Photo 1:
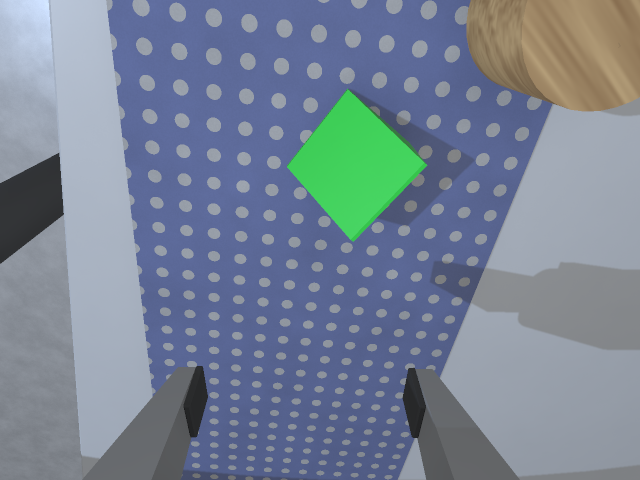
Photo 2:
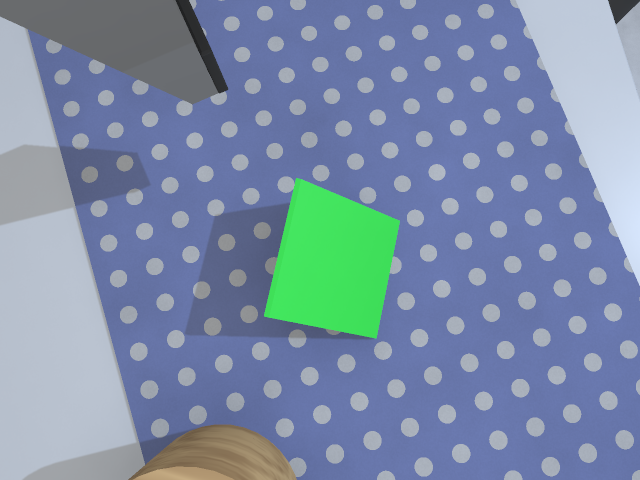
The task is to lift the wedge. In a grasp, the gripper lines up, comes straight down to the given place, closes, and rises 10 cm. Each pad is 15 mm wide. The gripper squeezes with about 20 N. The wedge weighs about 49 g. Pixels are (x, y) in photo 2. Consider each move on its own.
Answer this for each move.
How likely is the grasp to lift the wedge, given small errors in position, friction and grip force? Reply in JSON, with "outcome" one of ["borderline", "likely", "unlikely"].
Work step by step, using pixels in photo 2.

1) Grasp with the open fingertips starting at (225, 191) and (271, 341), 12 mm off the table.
Way in: clear.
The fingers overlap it by 28 mm from their tips.
They meet a corner or a slope.
That's too steep for friction to hold.
Answer: {"outcome": "unlikely"}

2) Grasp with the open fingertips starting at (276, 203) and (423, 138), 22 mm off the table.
Way in: clear.
The fingers overlap it by 17 mm from their tips.
They meet a corner or a slope.
That's too steep for friction to hold.
Answer: {"outcome": "unlikely"}
